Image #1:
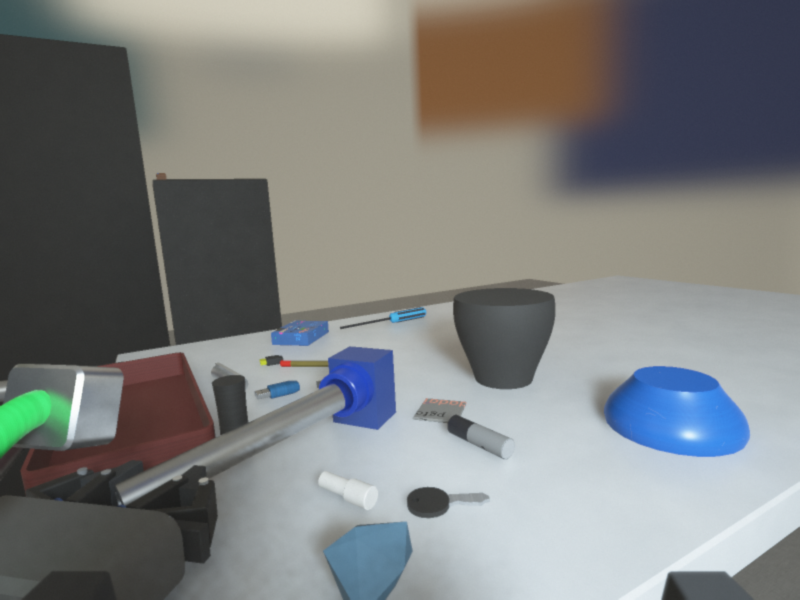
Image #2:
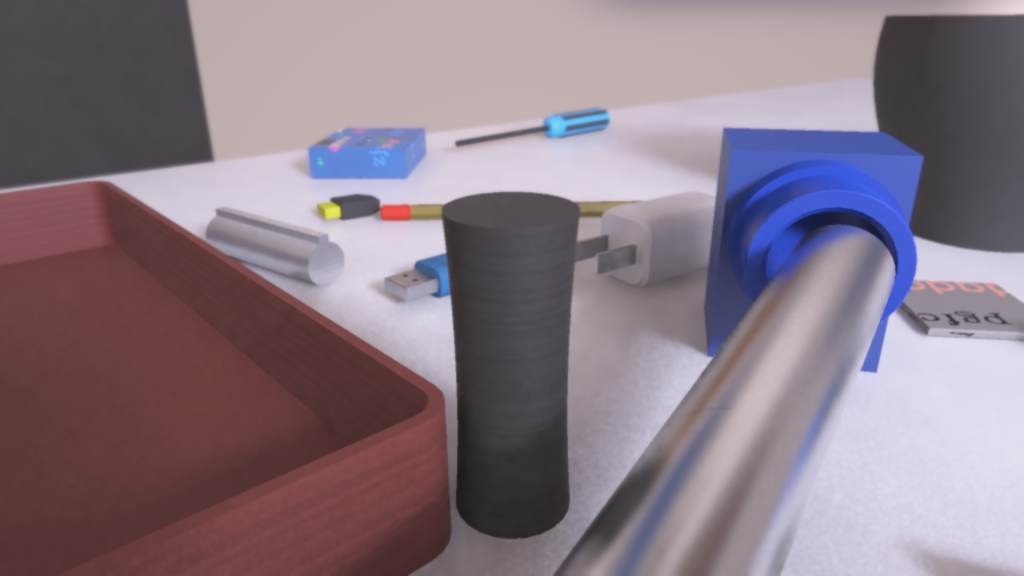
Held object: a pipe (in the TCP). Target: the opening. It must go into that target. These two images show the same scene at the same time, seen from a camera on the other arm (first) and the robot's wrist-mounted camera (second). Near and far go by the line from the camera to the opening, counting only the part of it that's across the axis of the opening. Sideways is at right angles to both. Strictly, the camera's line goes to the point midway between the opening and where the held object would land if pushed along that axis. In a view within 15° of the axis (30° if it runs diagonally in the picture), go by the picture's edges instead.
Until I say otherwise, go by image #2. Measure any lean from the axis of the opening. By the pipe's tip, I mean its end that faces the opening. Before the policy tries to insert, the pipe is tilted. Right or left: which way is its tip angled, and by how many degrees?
Right, 20 degrees
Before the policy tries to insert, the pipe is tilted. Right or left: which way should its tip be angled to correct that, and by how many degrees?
Left, 20 degrees
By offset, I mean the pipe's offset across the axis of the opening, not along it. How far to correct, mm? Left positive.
1.7 mm
